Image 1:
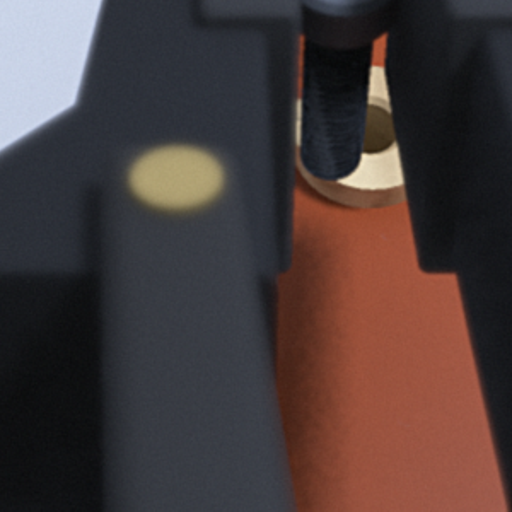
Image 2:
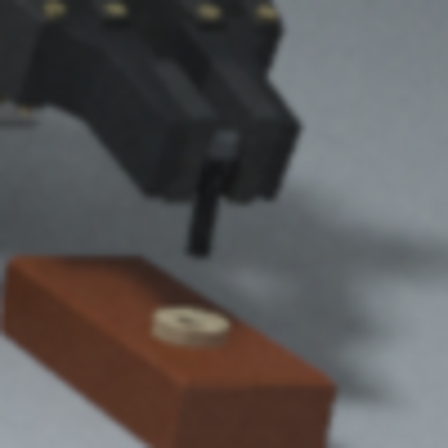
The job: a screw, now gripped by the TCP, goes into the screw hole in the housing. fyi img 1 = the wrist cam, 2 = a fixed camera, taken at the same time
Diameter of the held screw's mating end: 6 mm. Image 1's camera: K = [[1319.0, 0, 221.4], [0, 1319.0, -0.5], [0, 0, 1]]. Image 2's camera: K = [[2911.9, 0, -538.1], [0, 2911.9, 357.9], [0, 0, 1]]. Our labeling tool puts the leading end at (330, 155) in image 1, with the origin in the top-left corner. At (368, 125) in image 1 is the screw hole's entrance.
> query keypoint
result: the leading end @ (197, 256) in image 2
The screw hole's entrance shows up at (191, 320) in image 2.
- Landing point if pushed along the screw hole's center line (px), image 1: (323, 216)
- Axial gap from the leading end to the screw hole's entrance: 11 mm

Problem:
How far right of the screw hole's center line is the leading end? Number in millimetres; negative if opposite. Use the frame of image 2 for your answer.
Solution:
-1

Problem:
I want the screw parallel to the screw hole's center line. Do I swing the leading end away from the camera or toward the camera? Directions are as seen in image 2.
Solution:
Away

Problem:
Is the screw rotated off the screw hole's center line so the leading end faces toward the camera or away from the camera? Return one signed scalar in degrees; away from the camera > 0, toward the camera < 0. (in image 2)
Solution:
-2.3
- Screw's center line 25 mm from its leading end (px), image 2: (215, 145)
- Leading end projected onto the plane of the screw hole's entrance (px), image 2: (189, 304)
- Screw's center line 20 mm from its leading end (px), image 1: (339, 25)

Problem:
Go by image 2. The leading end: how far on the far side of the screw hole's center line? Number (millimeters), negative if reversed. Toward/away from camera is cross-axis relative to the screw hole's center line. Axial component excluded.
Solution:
12
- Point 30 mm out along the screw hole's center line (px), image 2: (213, 187)
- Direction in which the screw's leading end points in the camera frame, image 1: [0.03, 0.62, 0.79]
